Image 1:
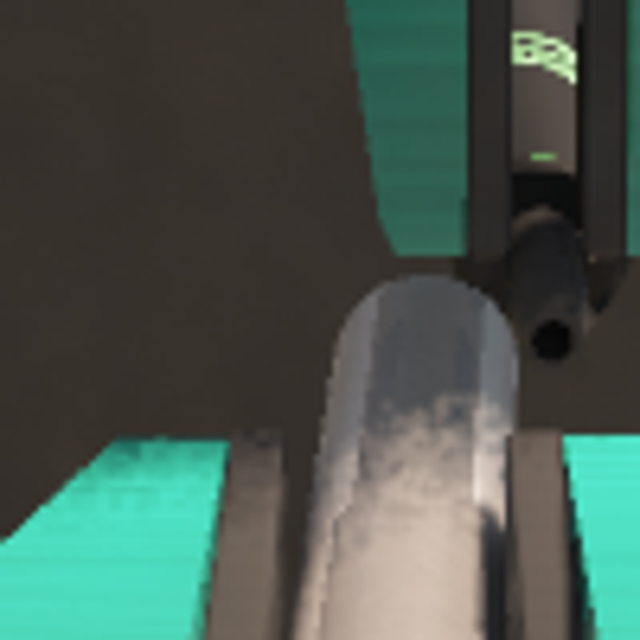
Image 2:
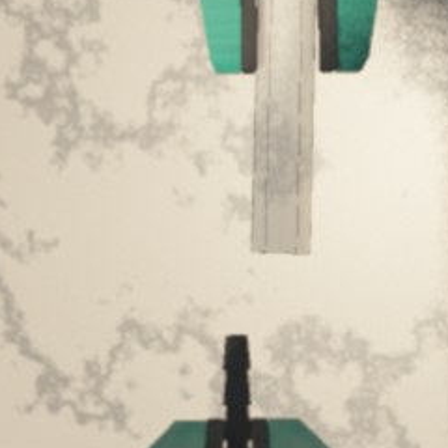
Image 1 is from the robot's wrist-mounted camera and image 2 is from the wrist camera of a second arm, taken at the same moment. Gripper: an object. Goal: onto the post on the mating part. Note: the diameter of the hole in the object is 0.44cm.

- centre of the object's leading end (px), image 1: x=426, y=362
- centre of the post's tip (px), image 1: x=553, y=341
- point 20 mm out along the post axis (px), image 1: x=568, y=460
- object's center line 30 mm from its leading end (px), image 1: x=401, y=609
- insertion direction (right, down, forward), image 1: [-0.04, -0.03, 1.00]
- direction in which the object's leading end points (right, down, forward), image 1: [0.00, -0.09, 1.00]
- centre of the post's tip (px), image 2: x=236, y=335
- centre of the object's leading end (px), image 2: x=280, y=253
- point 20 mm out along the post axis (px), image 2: x=235, y=188
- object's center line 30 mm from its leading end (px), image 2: x=285, y=35
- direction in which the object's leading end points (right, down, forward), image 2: [-0.02, 0.99, -0.13]
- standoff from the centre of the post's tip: 0.0112 m
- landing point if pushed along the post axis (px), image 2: x=281, y=337
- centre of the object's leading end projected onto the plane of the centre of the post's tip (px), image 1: x=425, y=300
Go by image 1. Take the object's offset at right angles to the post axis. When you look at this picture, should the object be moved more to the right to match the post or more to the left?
right
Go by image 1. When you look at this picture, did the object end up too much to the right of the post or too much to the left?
left
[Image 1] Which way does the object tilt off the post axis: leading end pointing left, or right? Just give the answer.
right
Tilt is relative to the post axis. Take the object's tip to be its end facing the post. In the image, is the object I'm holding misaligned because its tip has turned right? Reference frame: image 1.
Yes
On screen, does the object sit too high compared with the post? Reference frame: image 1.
Yes
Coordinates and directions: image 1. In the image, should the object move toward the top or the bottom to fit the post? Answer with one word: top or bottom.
bottom
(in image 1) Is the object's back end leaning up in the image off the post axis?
no
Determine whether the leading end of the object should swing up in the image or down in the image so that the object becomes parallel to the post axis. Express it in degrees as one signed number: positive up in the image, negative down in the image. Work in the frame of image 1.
-3
